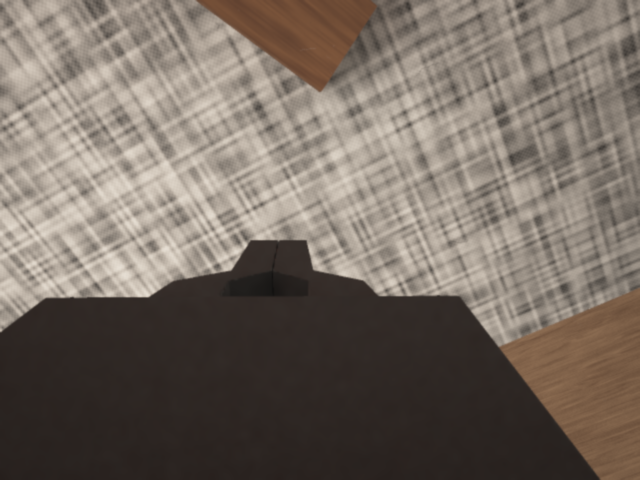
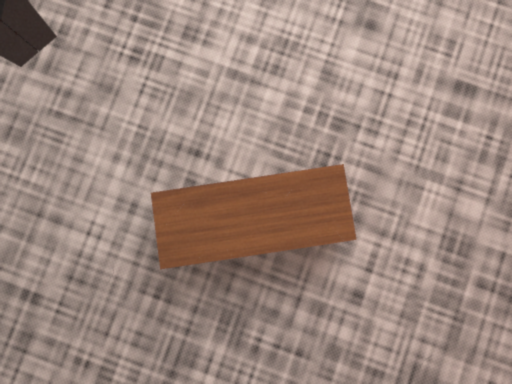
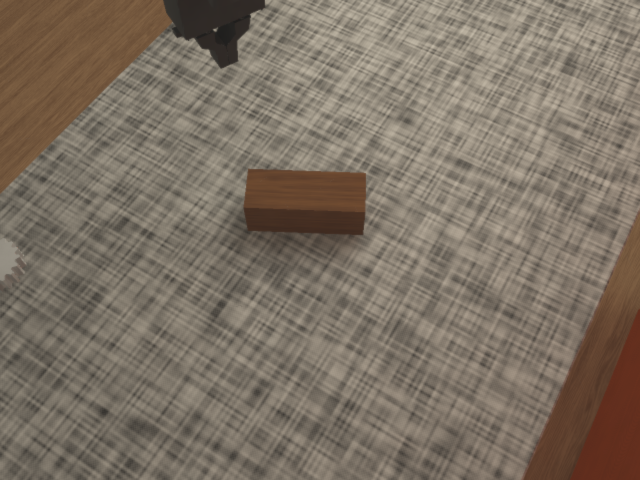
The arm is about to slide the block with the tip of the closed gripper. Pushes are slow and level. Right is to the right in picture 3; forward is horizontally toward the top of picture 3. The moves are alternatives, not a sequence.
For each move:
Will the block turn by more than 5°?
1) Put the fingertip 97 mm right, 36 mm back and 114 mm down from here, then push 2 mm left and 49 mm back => Yes
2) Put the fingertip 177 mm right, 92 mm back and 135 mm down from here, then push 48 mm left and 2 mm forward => No
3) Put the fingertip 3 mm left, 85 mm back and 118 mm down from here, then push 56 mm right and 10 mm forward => Yes
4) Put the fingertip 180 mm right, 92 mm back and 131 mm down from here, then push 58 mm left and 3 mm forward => No
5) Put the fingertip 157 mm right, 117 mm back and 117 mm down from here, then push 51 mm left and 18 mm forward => No
